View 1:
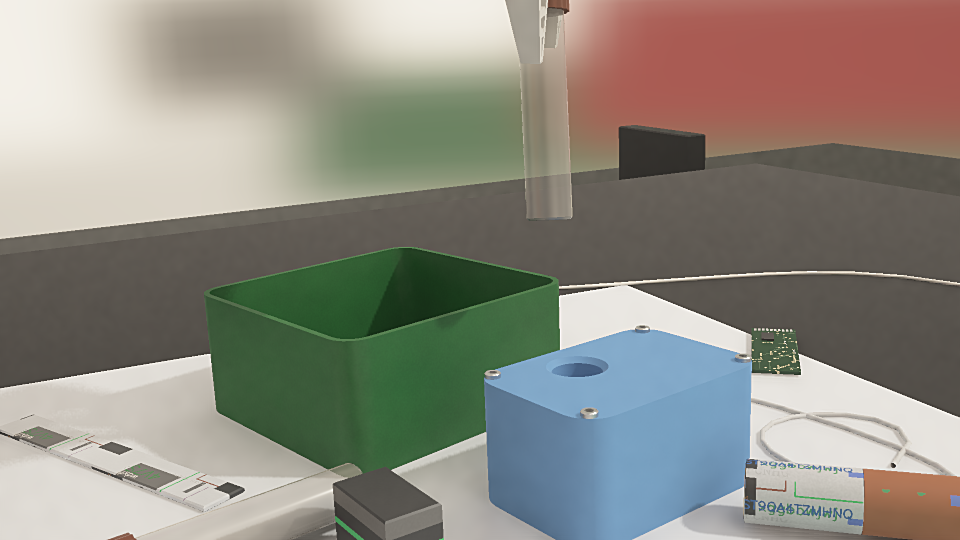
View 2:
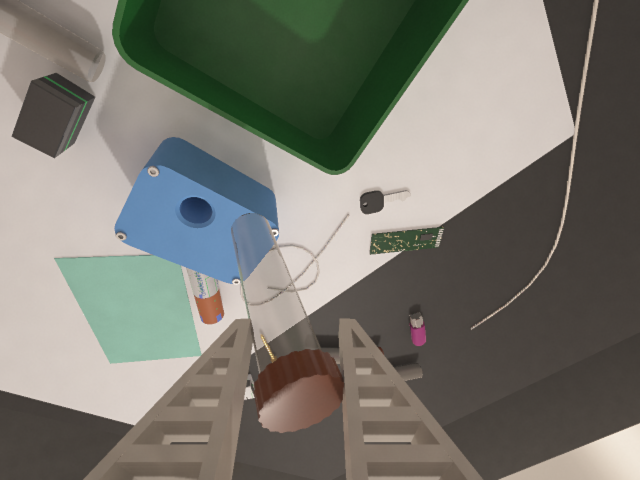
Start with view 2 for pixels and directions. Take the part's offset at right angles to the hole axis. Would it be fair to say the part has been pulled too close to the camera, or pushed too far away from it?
pulled

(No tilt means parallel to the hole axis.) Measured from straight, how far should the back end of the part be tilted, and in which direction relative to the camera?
6°, away from the camera

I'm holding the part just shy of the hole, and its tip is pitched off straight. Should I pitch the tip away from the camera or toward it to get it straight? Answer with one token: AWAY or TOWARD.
TOWARD

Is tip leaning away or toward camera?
away

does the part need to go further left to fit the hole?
yes

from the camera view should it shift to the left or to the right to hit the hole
to the left

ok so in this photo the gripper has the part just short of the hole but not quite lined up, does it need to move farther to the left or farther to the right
farther to the left

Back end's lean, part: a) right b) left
a

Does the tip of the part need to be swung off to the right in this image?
Yes.
